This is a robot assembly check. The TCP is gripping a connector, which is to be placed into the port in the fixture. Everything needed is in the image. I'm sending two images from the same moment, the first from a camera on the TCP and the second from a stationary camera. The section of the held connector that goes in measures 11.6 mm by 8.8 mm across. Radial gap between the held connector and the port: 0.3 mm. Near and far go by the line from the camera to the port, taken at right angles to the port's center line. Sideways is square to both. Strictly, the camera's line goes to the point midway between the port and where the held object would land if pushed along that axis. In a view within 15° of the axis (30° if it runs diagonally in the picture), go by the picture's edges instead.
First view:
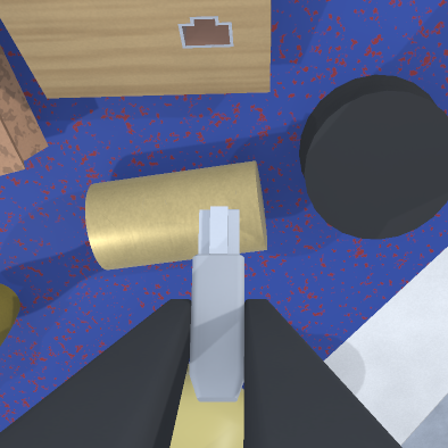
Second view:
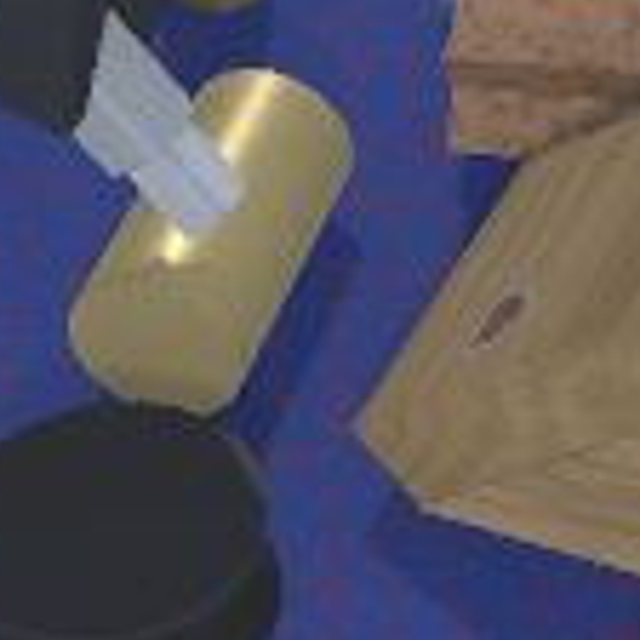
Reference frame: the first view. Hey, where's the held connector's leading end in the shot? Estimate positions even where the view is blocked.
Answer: [219, 214]
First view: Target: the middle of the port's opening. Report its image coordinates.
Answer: [206, 35]
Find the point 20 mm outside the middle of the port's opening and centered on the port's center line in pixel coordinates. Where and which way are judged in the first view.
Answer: [204, 98]
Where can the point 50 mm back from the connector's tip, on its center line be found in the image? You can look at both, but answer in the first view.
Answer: [217, 384]
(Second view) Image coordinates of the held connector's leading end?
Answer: [217, 211]
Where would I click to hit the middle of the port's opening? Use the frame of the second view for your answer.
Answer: [497, 318]
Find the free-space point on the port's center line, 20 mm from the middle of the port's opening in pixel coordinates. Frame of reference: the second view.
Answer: [418, 227]
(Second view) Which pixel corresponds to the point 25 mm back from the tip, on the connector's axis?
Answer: [113, 96]
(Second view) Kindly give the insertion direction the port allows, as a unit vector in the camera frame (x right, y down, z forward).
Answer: [0.59, 0.73, 0.35]
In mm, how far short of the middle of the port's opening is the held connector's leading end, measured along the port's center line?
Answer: 37 mm
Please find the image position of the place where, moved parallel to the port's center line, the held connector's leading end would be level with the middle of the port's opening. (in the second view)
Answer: [363, 375]
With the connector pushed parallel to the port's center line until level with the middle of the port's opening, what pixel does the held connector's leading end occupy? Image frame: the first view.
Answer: [221, 108]
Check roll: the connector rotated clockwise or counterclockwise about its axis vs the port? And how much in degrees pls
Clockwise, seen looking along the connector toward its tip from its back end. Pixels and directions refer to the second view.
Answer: clockwise, 2°
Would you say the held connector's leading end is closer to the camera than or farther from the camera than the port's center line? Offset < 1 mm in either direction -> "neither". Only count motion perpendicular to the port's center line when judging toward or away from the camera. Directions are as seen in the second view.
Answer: farther
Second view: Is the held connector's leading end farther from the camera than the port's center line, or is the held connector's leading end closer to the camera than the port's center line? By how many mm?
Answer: farther, 23 mm
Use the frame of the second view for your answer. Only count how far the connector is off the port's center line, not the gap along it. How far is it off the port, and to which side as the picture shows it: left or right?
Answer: 22 mm to the left
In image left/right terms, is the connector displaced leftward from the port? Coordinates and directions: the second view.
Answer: Yes
